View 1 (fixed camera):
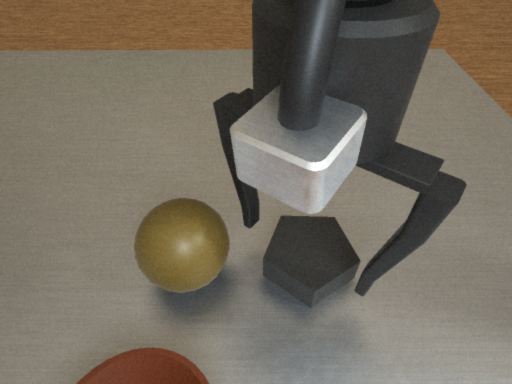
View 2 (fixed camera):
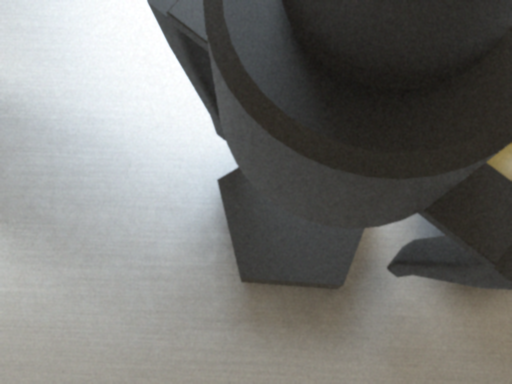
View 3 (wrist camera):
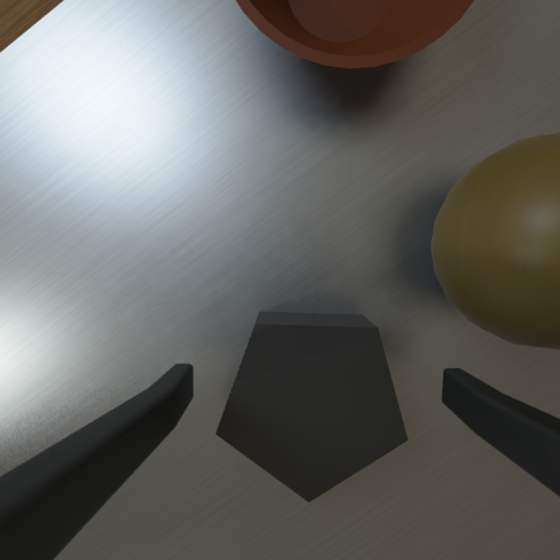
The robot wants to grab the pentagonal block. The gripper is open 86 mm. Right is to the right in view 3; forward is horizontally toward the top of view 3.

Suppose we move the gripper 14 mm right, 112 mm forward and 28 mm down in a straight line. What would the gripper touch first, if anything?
The ball
